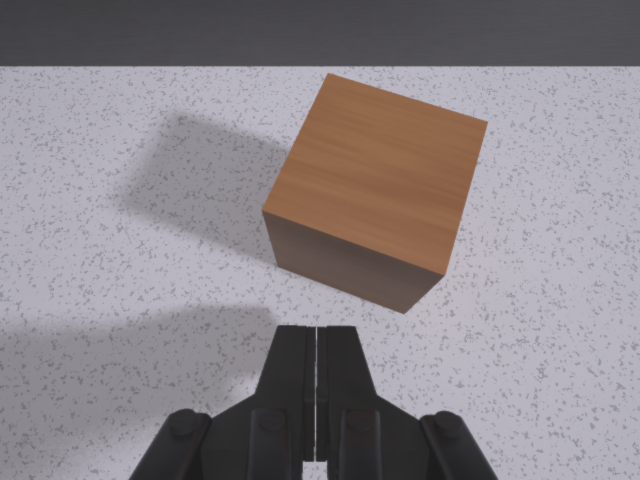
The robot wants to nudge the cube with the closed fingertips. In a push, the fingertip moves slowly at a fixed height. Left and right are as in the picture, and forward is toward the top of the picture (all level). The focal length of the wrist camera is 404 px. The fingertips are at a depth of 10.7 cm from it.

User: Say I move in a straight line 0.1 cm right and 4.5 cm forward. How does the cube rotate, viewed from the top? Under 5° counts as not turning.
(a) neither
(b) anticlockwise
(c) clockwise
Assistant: c

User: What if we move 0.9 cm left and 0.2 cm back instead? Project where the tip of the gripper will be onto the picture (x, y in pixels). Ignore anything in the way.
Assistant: [283, 360]

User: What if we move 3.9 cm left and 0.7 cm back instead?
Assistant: [166, 378]
